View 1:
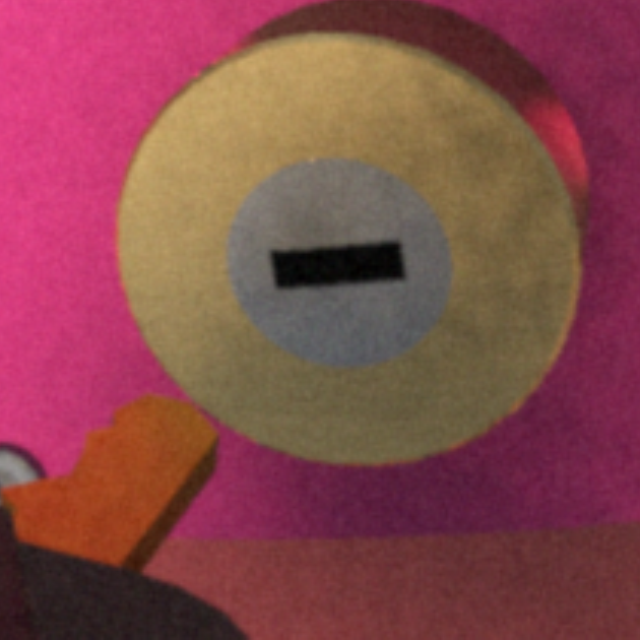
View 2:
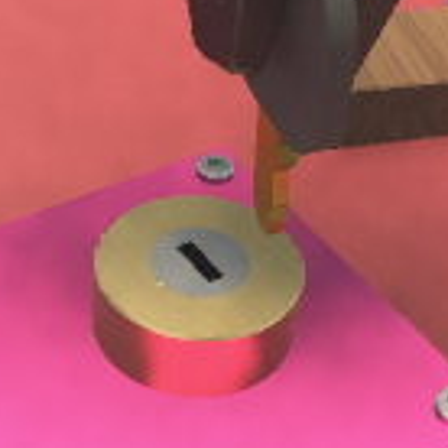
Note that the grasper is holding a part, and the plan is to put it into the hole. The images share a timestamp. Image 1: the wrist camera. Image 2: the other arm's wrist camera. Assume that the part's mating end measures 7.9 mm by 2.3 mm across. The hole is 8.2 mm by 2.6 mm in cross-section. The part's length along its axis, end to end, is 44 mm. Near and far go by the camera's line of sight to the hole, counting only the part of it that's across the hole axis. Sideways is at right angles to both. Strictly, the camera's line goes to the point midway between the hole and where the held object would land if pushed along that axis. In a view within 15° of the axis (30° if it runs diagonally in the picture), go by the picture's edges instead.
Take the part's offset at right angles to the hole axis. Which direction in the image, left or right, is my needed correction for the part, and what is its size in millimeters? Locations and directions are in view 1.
Right, 3.3 mm
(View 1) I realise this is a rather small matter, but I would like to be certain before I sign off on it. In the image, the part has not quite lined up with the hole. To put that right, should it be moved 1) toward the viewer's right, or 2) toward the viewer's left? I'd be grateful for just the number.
1
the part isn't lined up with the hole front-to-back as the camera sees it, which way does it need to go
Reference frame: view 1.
forward, toward the camera
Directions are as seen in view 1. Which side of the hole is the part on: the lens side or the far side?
the far side
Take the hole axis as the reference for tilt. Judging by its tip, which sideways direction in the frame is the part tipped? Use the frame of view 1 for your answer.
Right
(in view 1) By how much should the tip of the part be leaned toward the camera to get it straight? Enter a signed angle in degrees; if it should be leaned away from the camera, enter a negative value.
3°
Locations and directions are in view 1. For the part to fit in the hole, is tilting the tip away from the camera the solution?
No
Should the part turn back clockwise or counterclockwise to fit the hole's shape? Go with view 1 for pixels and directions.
counterclockwise
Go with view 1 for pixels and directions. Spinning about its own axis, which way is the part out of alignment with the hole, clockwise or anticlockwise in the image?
It's out clockwise.
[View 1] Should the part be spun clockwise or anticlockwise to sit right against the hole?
anticlockwise
